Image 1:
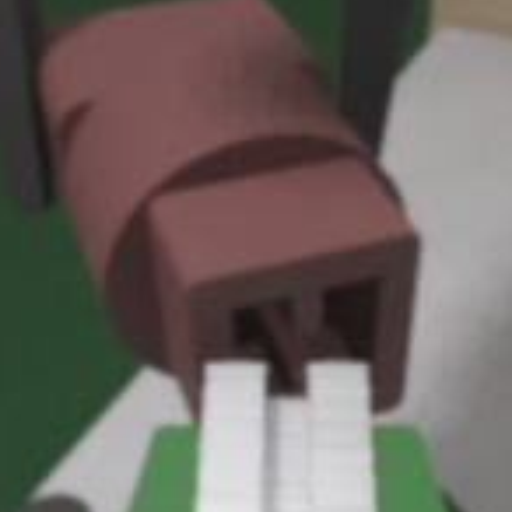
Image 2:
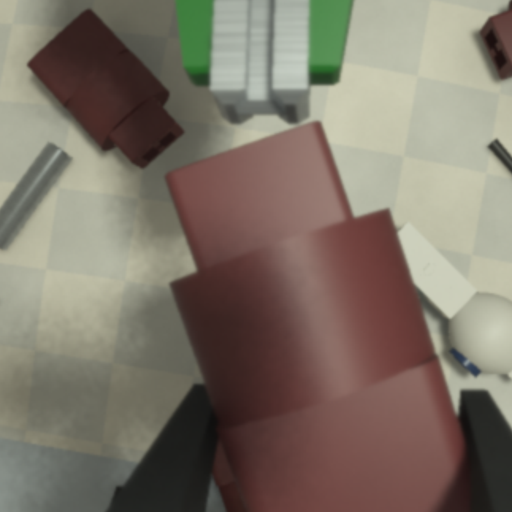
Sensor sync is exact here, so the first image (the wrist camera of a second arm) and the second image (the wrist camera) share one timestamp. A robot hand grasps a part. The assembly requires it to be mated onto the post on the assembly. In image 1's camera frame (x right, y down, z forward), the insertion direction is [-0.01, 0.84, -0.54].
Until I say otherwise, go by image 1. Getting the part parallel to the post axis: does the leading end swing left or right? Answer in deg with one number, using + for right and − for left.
-20

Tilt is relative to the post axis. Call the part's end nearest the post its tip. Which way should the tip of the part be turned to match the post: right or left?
Left

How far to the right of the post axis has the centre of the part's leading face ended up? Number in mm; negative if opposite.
2.4

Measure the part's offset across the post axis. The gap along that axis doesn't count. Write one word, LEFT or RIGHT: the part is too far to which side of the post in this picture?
RIGHT

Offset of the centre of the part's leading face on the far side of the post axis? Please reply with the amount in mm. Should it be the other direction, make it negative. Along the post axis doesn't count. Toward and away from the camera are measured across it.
0.8

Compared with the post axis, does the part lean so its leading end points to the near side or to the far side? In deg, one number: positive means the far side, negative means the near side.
-9

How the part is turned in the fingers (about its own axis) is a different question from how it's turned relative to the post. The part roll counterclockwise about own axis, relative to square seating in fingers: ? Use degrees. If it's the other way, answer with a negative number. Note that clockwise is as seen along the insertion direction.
-2

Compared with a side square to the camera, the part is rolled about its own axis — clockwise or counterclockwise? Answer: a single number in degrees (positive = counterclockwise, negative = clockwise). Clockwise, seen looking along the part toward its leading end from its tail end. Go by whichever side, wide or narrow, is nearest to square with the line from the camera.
22
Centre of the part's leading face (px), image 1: (307, 353)
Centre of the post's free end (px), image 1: (286, 399)
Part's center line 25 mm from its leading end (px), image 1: (243, 240)
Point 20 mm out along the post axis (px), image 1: (287, 272)
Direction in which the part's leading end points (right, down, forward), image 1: [0.32, 0.70, -0.63]
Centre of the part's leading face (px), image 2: (247, 154)
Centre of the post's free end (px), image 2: (262, 114)
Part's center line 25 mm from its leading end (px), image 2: (293, 286)
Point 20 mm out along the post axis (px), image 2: (259, 223)
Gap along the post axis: 7.4 mm
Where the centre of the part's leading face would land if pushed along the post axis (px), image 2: (248, 115)
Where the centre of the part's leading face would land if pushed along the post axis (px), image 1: (308, 403)
